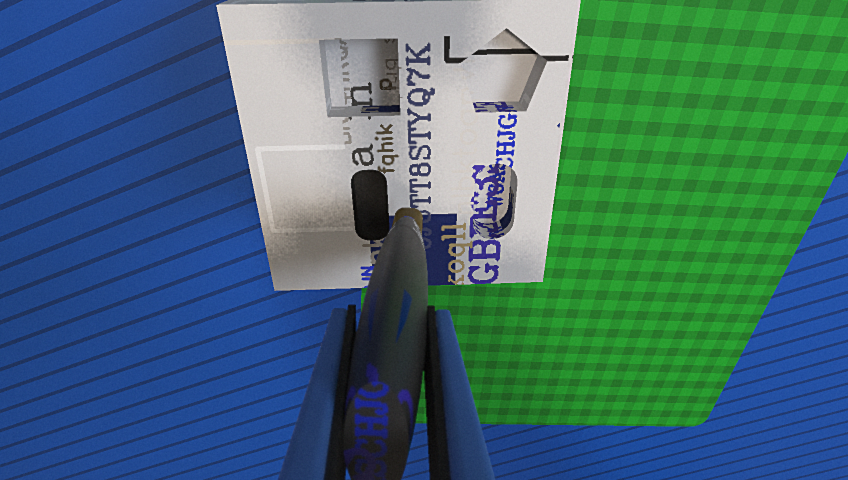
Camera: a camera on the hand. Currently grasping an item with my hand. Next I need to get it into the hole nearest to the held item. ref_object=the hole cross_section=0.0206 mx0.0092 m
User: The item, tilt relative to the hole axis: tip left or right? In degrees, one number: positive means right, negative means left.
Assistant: 5
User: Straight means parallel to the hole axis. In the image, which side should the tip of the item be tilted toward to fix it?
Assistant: Left
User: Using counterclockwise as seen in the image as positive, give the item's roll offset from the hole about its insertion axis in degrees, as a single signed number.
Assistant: -4
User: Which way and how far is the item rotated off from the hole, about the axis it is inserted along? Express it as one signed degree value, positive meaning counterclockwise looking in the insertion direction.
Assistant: -4°
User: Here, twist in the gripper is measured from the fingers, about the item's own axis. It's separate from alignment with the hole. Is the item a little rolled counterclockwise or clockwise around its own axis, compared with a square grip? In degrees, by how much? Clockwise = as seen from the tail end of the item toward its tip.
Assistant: 0 degrees
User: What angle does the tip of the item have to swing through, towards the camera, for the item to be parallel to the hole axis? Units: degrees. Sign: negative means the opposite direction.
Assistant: 8
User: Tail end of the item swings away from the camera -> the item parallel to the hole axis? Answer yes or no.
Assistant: Yes
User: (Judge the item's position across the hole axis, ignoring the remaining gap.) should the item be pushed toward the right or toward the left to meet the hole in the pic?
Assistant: toward the left
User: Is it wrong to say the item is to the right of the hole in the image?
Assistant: No
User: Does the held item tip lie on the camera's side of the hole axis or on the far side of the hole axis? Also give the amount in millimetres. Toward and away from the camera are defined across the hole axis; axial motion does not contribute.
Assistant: 2.4 mm to the far side
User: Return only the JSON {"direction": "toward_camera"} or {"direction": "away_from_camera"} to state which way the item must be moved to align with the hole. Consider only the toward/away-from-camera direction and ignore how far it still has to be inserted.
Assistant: {"direction": "toward_camera"}
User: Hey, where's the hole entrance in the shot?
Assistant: [370, 206]
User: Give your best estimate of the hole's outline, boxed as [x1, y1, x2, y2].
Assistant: [350, 169, 389, 240]
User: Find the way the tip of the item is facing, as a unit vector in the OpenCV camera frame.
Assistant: [0.03, -0.39, 0.92]
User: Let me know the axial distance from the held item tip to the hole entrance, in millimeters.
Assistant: 13.1
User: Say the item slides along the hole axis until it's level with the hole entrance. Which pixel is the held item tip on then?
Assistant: [407, 216]
